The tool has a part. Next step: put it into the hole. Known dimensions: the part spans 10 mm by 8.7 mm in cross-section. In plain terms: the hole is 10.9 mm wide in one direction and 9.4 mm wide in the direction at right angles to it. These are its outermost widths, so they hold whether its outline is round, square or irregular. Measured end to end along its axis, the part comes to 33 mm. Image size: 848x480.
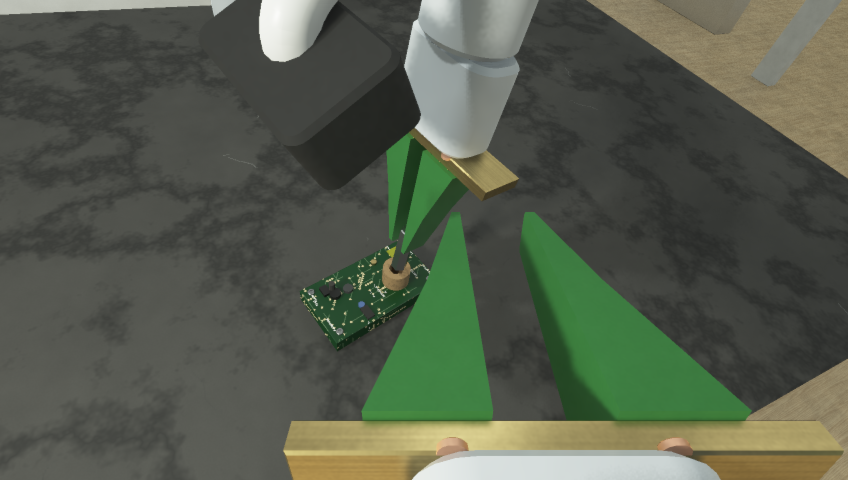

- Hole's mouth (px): [396, 268]
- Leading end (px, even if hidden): [398, 265]
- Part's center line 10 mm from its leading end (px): [401, 255]
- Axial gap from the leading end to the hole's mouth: 10.6 mm
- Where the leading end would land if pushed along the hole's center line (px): [397, 275]
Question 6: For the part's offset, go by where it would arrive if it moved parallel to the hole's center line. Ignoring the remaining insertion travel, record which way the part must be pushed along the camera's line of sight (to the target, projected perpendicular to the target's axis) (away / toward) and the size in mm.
Away, 5.9 mm
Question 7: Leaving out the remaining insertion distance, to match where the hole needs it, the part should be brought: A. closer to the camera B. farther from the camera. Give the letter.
B
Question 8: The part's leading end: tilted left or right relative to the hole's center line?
Left
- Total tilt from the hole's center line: 7 deg
